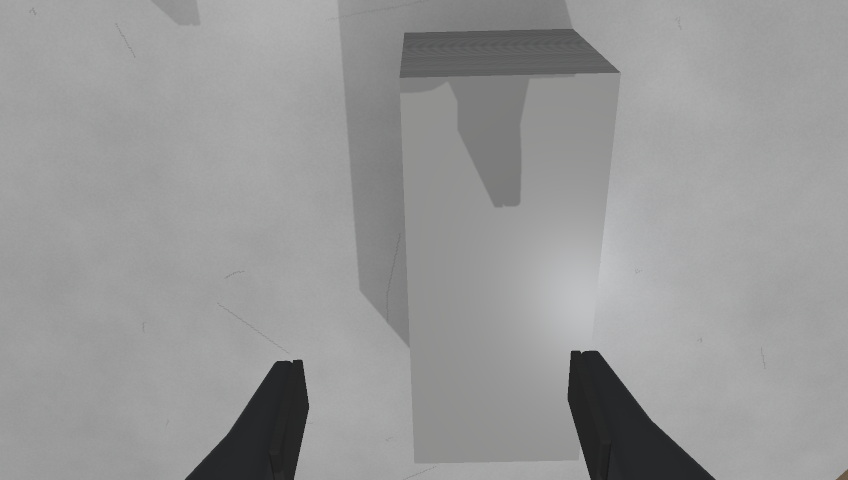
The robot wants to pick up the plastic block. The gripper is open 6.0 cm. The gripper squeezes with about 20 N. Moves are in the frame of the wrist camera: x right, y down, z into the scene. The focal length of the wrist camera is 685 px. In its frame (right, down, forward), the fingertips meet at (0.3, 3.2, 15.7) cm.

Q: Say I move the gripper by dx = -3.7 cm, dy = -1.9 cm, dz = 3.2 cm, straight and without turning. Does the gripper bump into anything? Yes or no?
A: No
